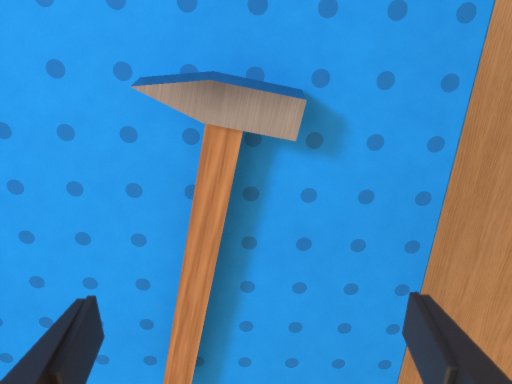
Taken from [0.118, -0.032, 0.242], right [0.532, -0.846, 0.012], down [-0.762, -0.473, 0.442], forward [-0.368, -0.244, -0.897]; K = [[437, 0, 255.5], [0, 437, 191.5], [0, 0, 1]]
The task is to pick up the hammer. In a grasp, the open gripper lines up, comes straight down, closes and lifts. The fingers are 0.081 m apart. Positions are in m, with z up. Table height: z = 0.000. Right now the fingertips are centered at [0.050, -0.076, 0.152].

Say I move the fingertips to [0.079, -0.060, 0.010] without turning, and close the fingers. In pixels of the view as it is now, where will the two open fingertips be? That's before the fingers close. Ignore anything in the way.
[179, 78] and [333, 77]

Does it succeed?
No

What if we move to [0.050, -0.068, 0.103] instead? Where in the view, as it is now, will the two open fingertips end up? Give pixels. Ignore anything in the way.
[124, 213] and [346, 211]

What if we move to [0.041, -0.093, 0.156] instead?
[142, 374] and [436, 371]

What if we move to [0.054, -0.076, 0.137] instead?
[122, 271] and [398, 268]

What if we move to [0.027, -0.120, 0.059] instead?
[222, 252] and [383, 250]

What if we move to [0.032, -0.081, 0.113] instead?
[127, 280] and [348, 278]
